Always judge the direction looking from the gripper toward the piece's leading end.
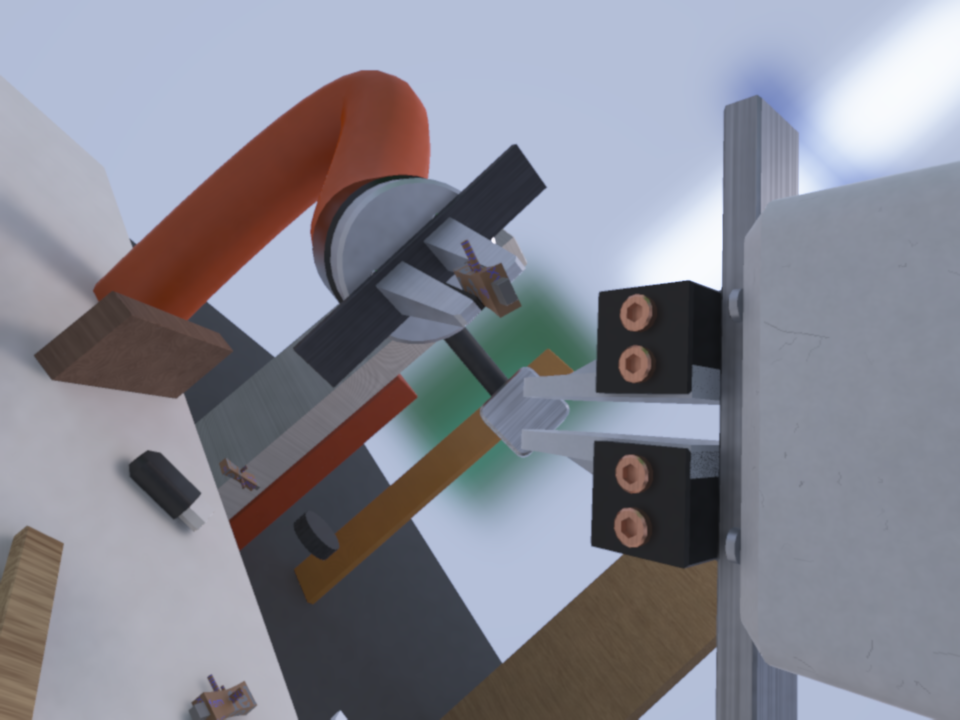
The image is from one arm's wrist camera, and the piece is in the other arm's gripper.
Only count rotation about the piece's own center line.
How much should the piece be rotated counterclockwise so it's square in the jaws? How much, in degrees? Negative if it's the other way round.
-15
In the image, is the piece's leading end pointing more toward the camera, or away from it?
toward
